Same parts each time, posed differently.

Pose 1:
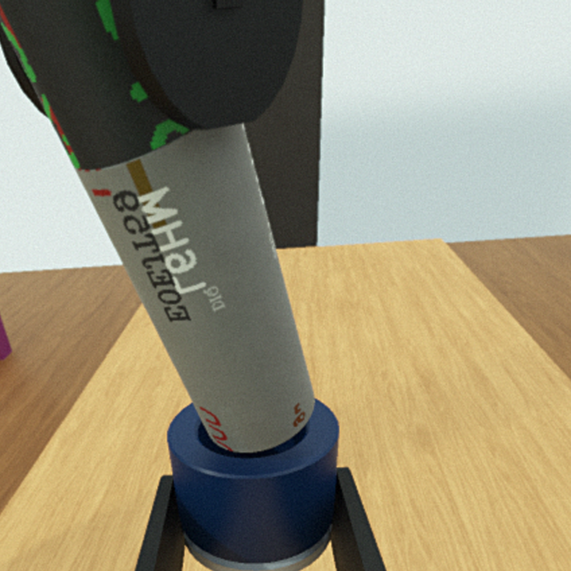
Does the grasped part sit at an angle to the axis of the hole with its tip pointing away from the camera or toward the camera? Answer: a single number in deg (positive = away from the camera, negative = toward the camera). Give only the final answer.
13

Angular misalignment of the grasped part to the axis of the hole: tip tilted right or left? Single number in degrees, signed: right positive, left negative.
14
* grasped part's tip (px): (259, 411)
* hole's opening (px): (251, 425)

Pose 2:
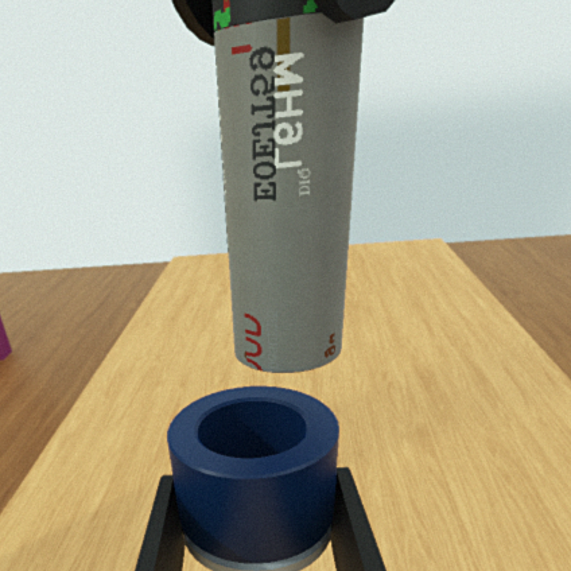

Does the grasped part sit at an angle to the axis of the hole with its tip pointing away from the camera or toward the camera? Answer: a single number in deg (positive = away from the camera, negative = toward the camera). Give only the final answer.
0

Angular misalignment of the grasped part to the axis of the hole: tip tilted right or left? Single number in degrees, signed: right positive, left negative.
0
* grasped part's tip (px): (287, 351)
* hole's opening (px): (251, 425)

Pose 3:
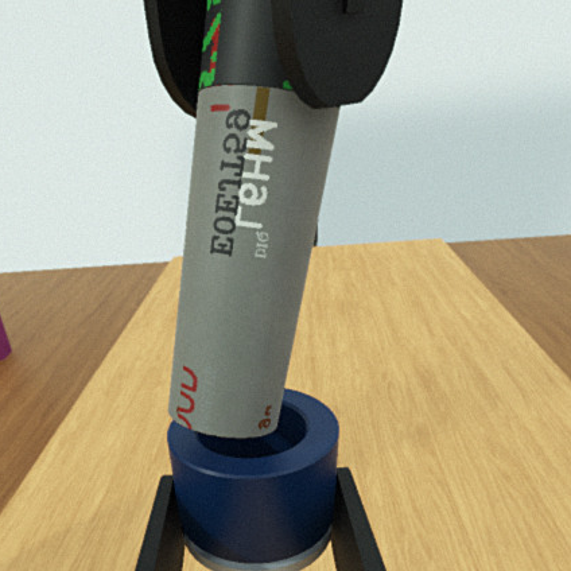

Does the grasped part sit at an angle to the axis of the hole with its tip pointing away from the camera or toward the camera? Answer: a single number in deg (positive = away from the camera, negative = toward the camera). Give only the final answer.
-11

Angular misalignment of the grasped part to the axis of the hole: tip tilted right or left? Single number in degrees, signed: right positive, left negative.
-12
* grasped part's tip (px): (222, 418)
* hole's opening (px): (251, 425)

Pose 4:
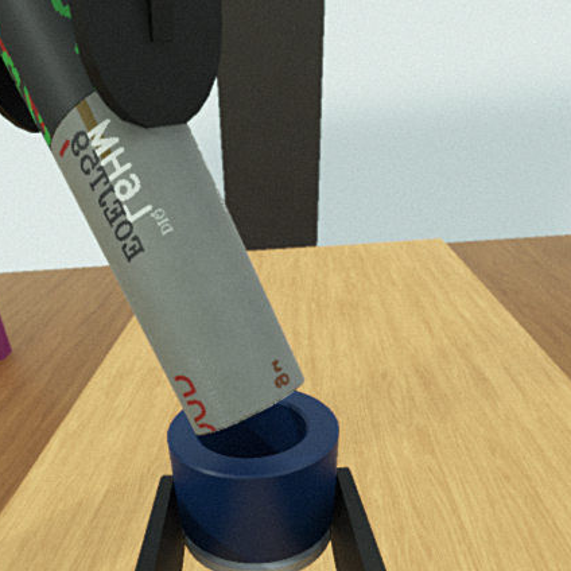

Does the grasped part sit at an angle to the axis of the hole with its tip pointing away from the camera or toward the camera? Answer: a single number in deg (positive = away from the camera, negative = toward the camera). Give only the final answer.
-22

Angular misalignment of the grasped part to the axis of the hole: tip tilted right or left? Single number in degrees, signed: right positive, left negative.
23
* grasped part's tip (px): (250, 408)
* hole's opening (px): (251, 425)

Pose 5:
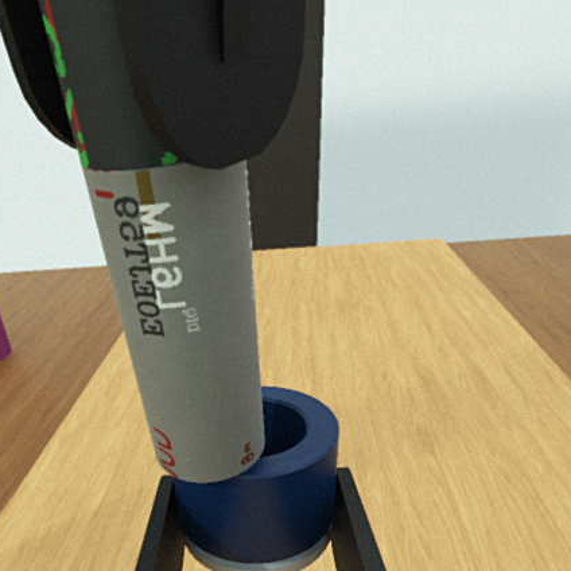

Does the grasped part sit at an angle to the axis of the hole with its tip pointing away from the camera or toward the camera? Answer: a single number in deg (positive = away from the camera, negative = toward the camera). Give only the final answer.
6

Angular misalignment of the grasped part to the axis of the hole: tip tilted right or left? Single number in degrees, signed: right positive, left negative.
2
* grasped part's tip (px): (209, 446)
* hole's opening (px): (251, 425)

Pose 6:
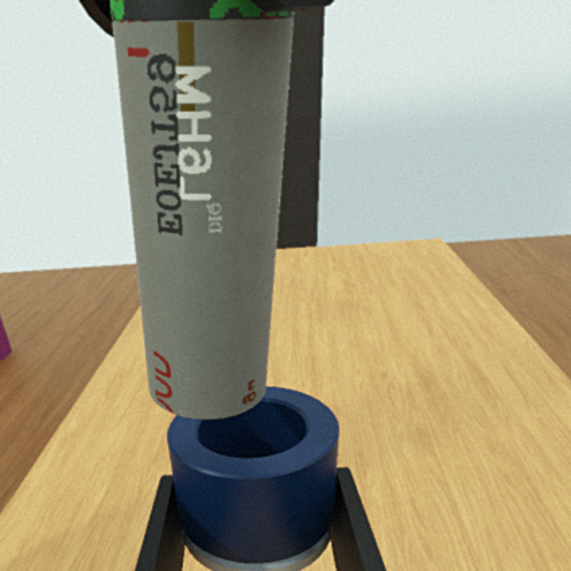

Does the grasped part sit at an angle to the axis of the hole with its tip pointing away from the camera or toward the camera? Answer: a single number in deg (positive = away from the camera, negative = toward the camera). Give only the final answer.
5

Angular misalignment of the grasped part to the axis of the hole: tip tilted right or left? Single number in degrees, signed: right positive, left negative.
-5
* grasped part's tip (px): (207, 387)
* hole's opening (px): (251, 425)
